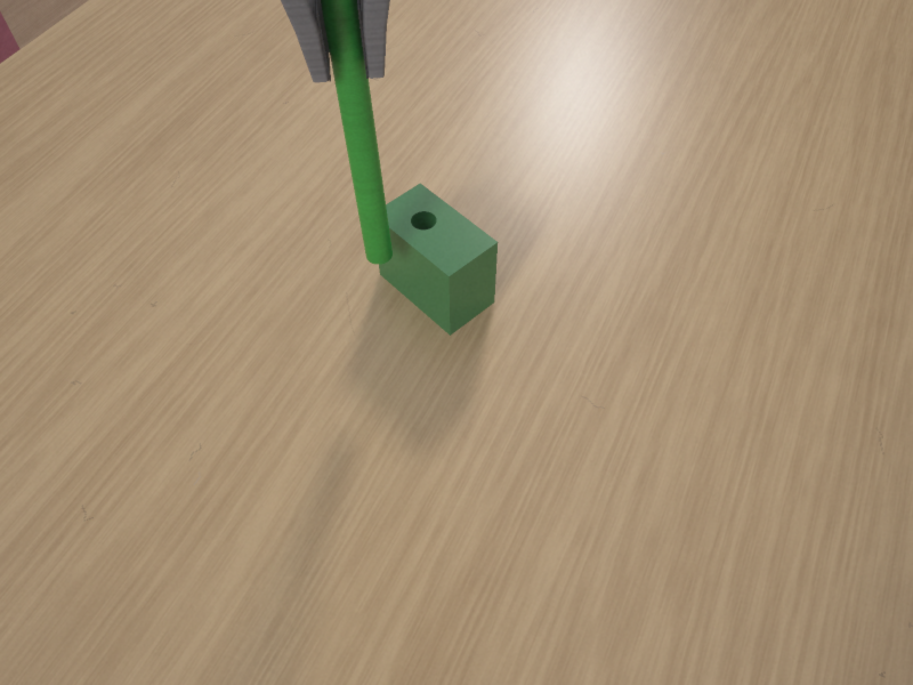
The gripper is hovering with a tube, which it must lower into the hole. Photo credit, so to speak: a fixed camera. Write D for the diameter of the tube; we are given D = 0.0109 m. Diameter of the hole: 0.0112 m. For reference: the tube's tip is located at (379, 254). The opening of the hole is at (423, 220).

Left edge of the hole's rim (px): (410, 221)
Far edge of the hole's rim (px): (422, 211)
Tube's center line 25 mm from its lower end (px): (372, 208)
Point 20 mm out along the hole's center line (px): (421, 185)
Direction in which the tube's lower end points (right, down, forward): [0.03, 0.61, 0.79]
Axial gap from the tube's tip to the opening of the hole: 2 mm
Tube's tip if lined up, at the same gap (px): (423, 216)
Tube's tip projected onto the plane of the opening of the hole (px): (379, 258)
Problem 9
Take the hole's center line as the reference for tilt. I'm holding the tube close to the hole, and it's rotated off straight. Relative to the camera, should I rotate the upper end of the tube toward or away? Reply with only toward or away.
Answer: toward
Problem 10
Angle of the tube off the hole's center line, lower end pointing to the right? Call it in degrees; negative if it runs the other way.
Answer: 1
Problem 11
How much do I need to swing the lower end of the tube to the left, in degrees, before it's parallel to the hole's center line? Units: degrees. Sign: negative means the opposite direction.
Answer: 1
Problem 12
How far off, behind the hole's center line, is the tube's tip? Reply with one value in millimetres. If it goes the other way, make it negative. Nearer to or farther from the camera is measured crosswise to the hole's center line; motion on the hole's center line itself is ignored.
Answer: -20
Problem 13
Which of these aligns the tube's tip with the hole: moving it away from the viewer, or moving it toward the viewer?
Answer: Away
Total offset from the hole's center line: 28 mm
